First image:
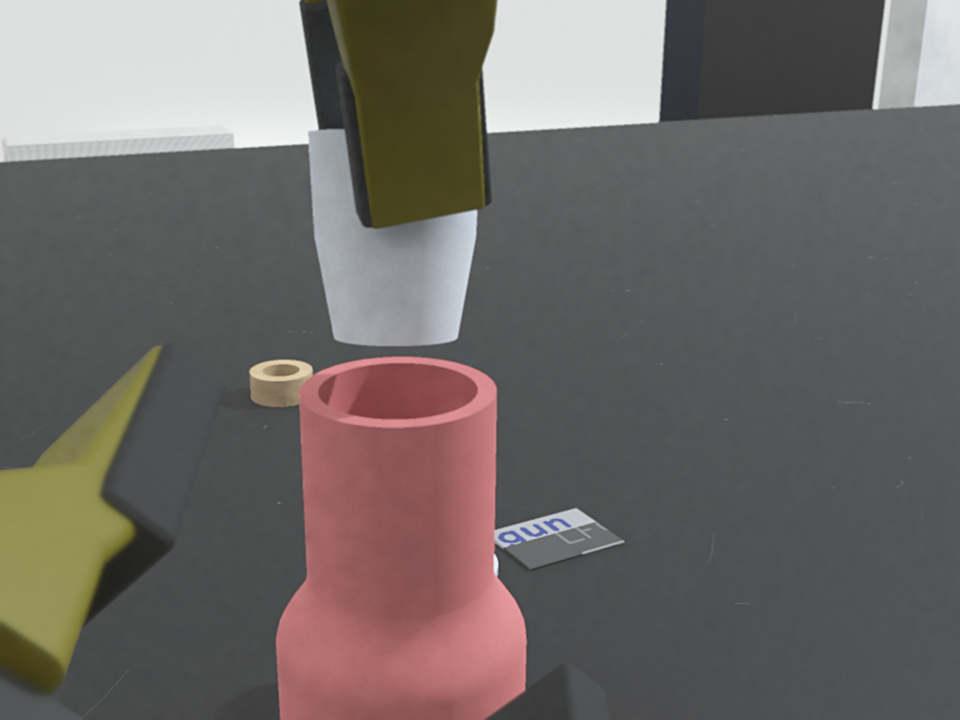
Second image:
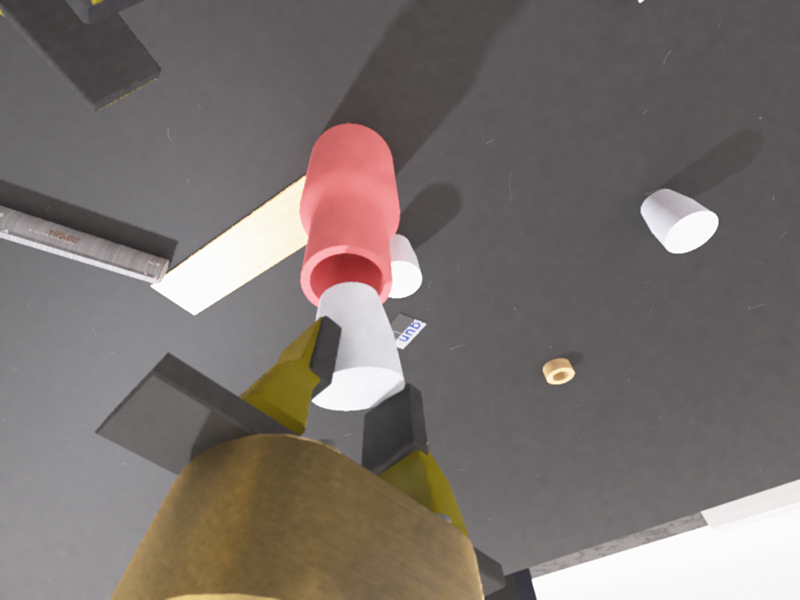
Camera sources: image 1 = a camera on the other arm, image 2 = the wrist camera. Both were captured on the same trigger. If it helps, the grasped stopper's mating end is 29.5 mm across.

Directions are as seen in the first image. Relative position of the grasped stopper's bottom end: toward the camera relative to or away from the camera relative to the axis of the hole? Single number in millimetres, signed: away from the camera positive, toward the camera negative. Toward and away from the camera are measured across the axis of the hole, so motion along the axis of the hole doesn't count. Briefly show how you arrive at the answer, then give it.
The first image: leading end at (396, 337), hole at (398, 389)
The second image: leading end at (349, 301), hole at (347, 283)
Let g be the gap along the axis, d the offset away from the first image's camera, and s the offset to the right in the first image
s ≈ -0.3 mm
In the first image it looks 9.7 mm out along the axis: 0.93 g + 0.36 d = 9.7
In the second image it looks 1.1 mm across the axis (right is positive): 0.62 d - 0.79 s = 1.1
Solving: g = 9.9 mm, d = 1.4 mm
Answer: 1.4
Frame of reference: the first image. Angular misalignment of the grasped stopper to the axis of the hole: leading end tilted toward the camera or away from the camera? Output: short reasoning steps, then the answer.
Leading end at (396, 337)
20 mm back along its center line: (395, 229)
If it were straight, that would be at (394, 231)
The difference has a component of 4.5 px away from the camera
At about 1.25 px/mm, that's 4.5 / 1.25 = 3.6 mm
Its rear end leans asin(3.6 / 20) = 10° that way, so its leading end points toward the camera
Answer: toward
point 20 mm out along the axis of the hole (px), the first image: (396, 286)
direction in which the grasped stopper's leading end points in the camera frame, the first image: [-0.01, 0.99, 0.16]
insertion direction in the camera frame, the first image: [-0.01, 0.94, 0.33]
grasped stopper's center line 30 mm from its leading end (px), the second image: (356, 370)
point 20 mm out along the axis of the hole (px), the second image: (346, 318)
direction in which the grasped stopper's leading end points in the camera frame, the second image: [-0.16, -0.78, 0.61]
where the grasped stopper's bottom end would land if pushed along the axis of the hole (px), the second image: (350, 285)
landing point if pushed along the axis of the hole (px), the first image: (396, 386)
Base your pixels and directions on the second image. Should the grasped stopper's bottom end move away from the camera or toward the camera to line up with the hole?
toward
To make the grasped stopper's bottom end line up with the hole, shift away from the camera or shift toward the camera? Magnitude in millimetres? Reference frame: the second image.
toward, 0.9 mm
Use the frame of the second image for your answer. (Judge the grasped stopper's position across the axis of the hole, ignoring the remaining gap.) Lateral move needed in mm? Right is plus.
-1.1 mm
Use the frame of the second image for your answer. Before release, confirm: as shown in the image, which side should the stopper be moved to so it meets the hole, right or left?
Left
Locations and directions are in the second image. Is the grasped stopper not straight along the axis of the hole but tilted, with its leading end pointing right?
no
